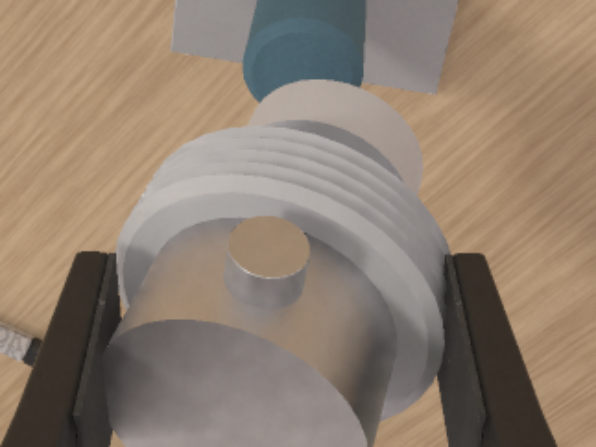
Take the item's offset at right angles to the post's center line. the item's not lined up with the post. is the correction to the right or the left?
to the left

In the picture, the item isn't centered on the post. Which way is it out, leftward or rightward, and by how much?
Rightward, 7 mm

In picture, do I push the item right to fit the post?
No

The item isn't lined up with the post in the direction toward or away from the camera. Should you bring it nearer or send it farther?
Nearer

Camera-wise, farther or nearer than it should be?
Farther

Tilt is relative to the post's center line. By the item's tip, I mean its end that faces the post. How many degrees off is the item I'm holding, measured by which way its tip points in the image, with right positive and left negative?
11°

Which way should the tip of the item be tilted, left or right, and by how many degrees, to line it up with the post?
Left, 11 degrees

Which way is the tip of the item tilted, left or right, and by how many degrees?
Right, 11 degrees

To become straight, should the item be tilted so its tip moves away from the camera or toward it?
It should be tilted so its tip moves away from the camera.

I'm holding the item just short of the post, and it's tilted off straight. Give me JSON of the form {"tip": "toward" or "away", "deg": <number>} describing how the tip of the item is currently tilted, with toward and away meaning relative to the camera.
{"tip": "toward", "deg": 3}

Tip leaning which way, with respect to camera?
Toward the camera.
